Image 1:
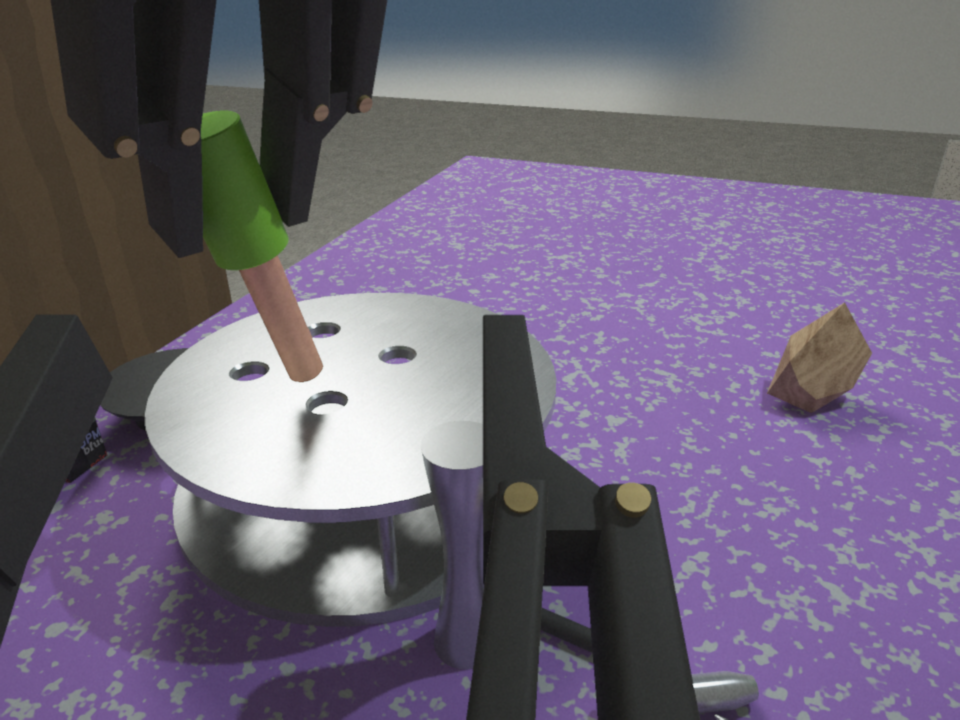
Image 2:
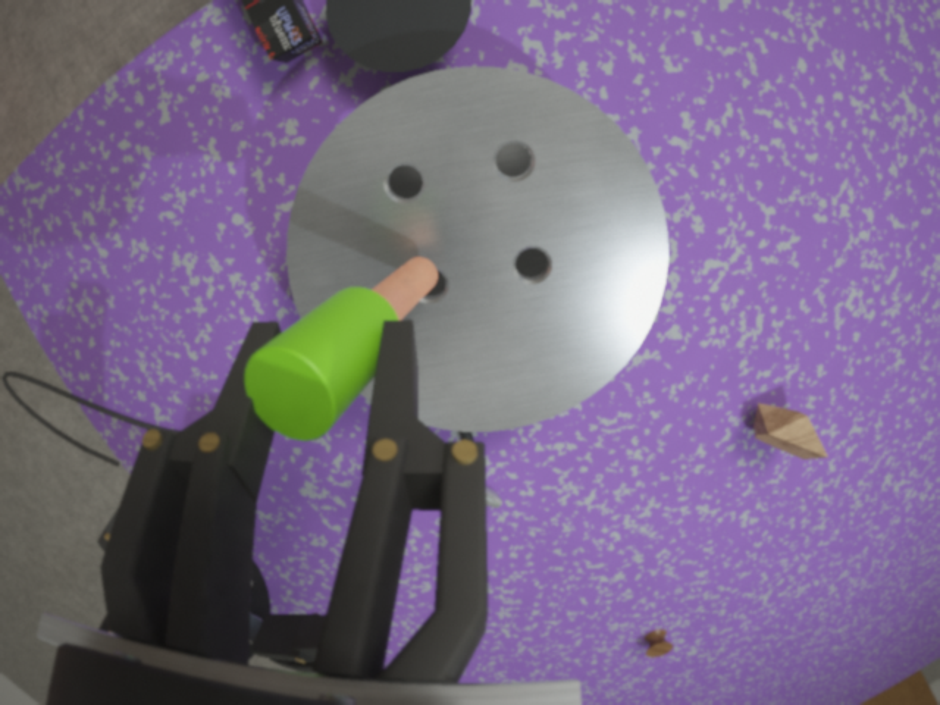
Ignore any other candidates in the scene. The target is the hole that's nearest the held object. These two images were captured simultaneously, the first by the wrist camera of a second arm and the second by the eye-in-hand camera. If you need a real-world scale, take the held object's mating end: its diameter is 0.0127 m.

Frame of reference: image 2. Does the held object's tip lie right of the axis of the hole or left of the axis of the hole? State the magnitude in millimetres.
Left, 3.7 mm
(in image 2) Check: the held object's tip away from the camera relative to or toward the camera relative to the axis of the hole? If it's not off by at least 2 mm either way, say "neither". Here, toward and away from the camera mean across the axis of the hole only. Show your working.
Image 2: tip at (421, 273), hole at (428, 284)
Image 1: tip at (307, 372), hole at (327, 401)
Let g be the gap along the axis, d the offset away from image 2's camera, and s the offset to the right in image 2
s ≈ -3.7 mm
In image 2 it looks -3.4 mm out along the axis: 0.33 g + 0.94 d + 0.03 s = -3.4
In image 1 it looks 11.0 mm out along the axis: 0.85 g - 0.51 d + 0.15 s = 11.0
Solving: g = 9.5 mm, d = -6.8 mm
So: Toward
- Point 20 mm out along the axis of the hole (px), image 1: (320, 351)
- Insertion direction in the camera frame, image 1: [0.01, 0.87, 0.50]
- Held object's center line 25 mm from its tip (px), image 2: (395, 296)
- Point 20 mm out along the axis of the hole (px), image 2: (424, 303)
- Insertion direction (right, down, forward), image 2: [0.00, -0.44, 0.90]
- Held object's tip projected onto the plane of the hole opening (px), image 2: (423, 265)
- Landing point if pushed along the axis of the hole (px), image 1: (310, 395)
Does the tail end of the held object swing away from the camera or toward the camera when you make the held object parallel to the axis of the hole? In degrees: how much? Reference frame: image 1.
Away, 7°
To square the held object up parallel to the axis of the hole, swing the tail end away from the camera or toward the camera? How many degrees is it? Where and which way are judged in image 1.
Away, 7°
